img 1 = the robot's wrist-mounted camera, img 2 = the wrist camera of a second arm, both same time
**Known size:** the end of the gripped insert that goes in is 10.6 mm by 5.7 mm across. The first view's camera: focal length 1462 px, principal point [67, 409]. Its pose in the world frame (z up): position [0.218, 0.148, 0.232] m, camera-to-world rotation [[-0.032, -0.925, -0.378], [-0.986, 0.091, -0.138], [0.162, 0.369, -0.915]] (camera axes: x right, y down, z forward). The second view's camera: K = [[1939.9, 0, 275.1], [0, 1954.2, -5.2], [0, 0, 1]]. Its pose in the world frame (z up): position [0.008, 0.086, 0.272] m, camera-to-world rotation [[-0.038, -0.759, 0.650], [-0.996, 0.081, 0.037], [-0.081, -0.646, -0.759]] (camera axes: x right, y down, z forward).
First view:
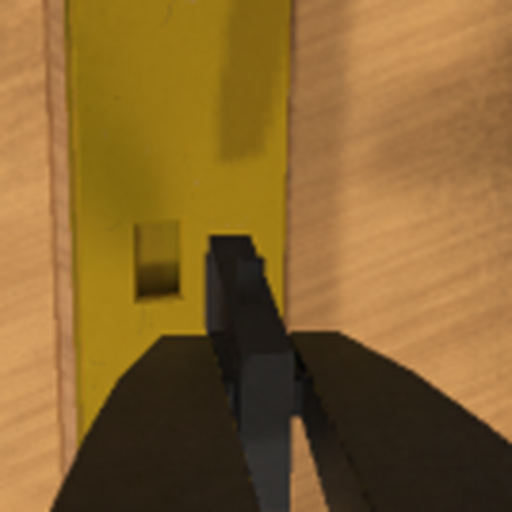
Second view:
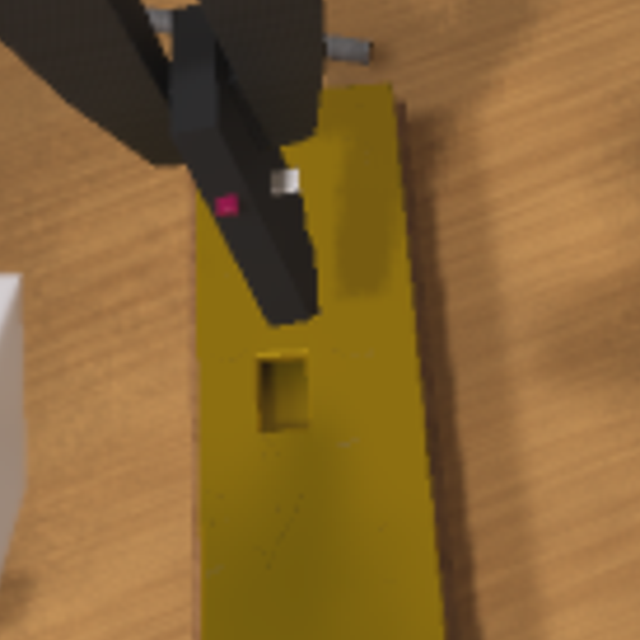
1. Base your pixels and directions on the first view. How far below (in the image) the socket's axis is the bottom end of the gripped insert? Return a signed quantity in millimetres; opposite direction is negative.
-2.9
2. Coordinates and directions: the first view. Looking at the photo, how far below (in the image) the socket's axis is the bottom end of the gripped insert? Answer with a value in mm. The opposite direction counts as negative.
-2.9
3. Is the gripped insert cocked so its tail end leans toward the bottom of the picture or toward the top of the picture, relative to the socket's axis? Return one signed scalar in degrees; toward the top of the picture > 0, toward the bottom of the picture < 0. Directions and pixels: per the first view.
-1
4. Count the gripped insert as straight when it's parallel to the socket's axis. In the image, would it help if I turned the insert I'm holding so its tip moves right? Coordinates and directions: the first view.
No
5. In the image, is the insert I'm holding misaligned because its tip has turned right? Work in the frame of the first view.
Yes
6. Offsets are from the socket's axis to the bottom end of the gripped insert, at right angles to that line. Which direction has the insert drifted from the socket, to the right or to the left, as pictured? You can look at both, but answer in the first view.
It has drifted to the right.
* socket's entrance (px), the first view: [159, 261]
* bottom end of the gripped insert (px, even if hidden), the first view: [224, 287]
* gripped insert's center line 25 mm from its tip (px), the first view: [241, 348]
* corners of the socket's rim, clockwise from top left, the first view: [136, 225], [182, 222], [182, 296], [138, 300]
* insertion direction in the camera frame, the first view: [-0.16, -0.37, 0.92]
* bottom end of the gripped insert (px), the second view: [298, 287]
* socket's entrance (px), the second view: [283, 390]
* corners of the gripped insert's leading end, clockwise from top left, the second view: [278, 259], [315, 253], [319, 315], [281, 321]
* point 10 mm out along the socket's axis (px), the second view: [278, 356]
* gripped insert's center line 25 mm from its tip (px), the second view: [251, 189]
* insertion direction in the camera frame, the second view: [0.08, 0.65, 0.76]
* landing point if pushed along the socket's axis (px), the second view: [309, 372]
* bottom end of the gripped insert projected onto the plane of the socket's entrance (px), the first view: [185, 243]
